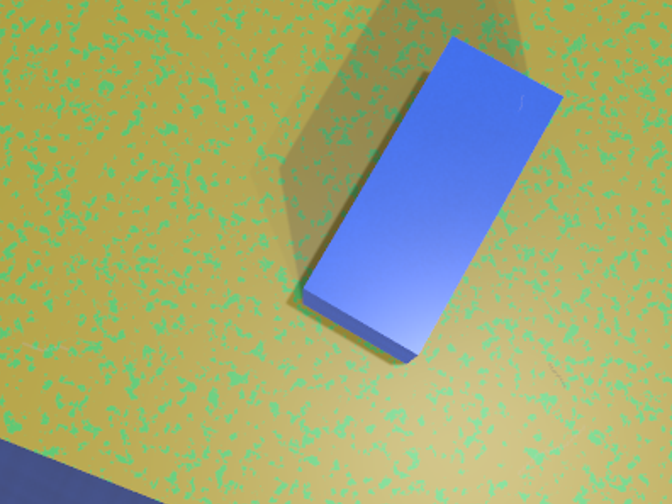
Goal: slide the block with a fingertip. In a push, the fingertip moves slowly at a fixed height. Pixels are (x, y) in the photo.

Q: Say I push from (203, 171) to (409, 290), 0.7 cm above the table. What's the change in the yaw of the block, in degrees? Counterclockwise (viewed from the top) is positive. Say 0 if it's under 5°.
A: 41
